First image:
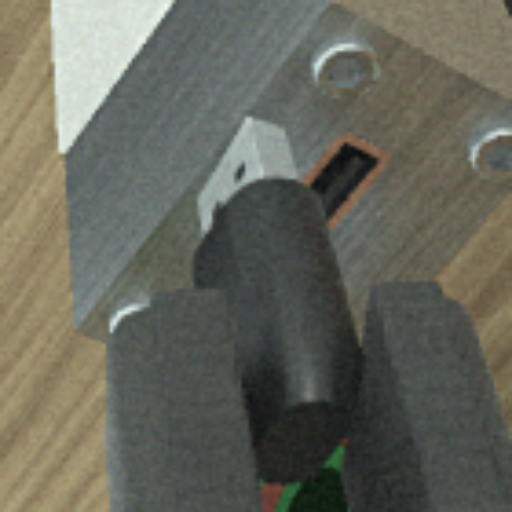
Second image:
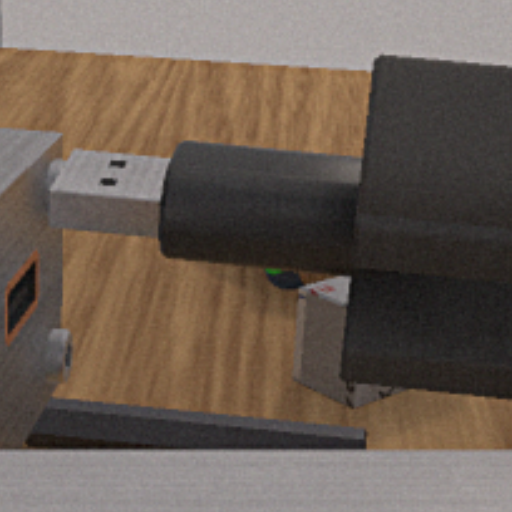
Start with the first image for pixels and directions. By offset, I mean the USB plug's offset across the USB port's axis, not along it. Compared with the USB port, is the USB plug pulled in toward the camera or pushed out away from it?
Pulled in
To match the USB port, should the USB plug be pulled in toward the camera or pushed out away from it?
Pushed out
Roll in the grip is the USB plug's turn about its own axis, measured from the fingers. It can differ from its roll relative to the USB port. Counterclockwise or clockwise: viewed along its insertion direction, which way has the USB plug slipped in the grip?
It has slipped clockwise in the grip.
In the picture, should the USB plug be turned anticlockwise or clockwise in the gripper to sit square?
anticlockwise
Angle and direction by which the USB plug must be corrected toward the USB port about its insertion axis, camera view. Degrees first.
7° clockwise
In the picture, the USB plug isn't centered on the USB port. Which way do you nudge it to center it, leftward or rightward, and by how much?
Rightward, 9 mm
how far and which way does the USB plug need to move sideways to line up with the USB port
9 mm right
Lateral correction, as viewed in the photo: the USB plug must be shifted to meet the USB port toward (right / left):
Right
